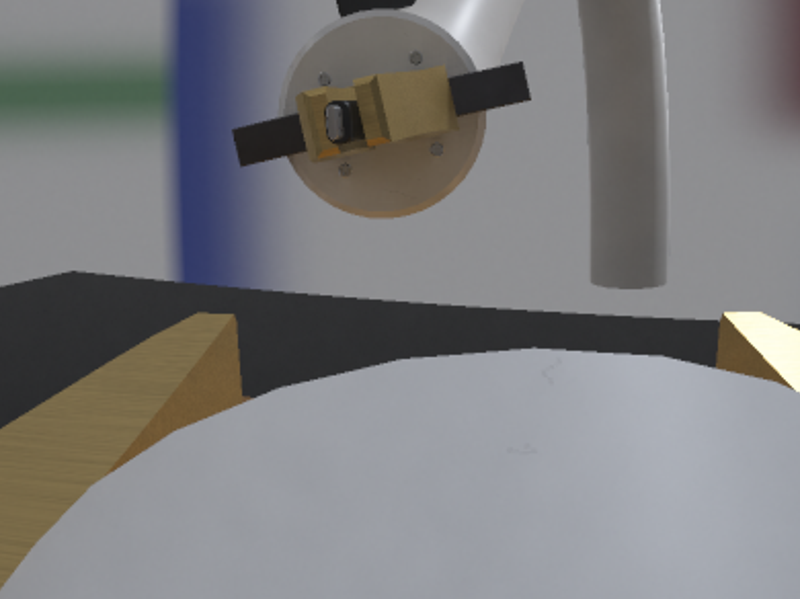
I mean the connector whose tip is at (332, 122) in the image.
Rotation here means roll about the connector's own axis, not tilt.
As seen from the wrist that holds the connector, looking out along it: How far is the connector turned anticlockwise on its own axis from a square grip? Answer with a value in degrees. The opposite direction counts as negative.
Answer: +8

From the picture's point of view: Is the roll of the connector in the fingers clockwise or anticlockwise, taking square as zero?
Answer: clockwise

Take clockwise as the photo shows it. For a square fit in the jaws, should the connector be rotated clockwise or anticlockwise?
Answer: anticlockwise

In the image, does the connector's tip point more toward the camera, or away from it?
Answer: toward
